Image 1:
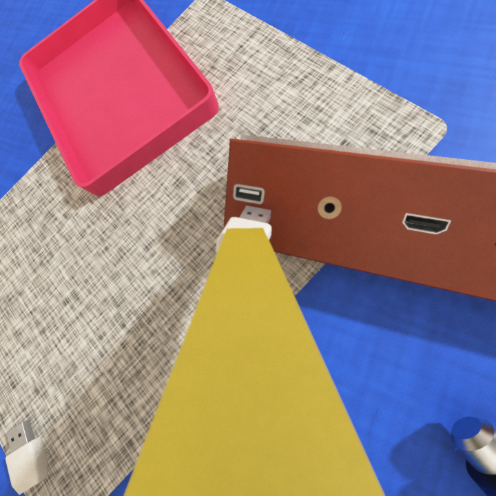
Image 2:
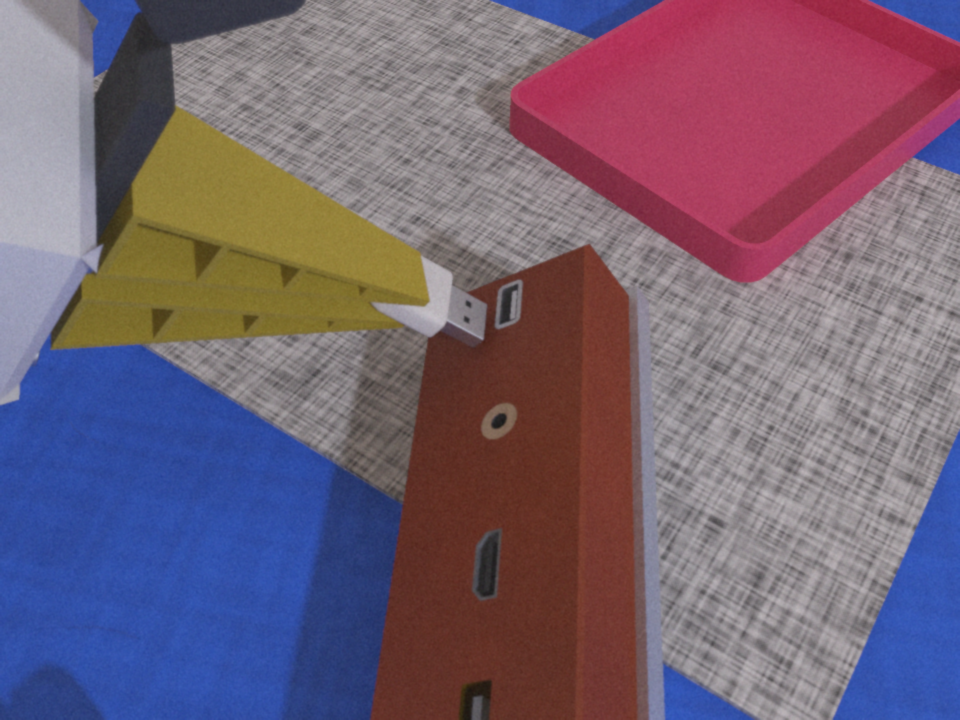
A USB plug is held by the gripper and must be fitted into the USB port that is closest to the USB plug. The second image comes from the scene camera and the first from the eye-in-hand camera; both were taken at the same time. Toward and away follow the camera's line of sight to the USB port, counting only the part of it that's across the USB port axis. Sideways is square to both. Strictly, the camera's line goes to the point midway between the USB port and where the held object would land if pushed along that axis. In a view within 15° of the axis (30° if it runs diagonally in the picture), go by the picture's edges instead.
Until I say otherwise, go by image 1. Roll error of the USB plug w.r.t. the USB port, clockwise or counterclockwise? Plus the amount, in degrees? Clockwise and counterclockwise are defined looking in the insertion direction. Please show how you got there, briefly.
Across its leading end, its midline runs from (246, 209) to (270, 213)
Matched to the USB port, that would run from (246, 209) to (270, 213)
So it's rolled about 0°
Final answer: 0°

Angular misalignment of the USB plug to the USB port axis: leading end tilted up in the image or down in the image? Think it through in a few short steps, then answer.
Leading end at (258, 211)
10 mm back along its center line: (252, 224)
If it were straight, that would be at (252, 216)
The difference has a component of 7.8 px down in the image
At about 2.24 px/mm, that's 7.8 / 2.24 = 3.5 mm
Its tail end leans asin(3.5 / 10) = 20° that way, so its leading end points up in the image
Final answer: up

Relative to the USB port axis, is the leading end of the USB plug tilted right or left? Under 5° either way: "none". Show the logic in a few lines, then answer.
Leading end at (258, 211)
10 mm back along its center line: (252, 224)
If it were straight, that would be at (252, 216)
The difference has a component of 0.8 px left
At about 2.22 px/mm, that's 0.8 / 2.22 = 0.4 mm
Its tail end leans asin(0.4 / 10) = 2° that way, so its leading end points right
Final answer: none

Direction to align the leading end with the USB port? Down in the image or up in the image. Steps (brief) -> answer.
Leading end at (258, 211), USB port at (248, 194)
Gap along the axis ≈ 2.0 mm
Pushed straight in, it lands at (259, 210)
Its miss has a component of 15.9 px down in the image
Scale that way ≈ 2.13 px/mm
Offset = 15.9 / 2.13 = 7.5 mm
Final answer: up

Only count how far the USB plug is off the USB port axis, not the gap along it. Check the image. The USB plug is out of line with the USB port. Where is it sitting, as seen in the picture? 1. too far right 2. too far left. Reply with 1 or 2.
1
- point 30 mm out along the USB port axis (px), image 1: (224, 207)
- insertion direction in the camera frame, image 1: [0.30, -0.36, 0.88]
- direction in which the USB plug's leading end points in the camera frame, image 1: [0.32, -0.66, 0.68]
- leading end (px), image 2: (480, 326)
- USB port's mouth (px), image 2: (508, 304)
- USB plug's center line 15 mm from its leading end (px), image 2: (431, 299)
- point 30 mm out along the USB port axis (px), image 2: (441, 228)
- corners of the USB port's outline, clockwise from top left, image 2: (502, 289), (518, 283), (515, 319), (498, 325)
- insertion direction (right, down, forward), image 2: [0.55, 0.56, 0.62]
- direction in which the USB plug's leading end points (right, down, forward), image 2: [0.81, 0.42, 0.42]
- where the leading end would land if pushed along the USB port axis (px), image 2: (484, 330)

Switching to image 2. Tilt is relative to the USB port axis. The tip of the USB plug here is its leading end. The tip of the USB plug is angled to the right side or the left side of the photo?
It is angled to the right side.
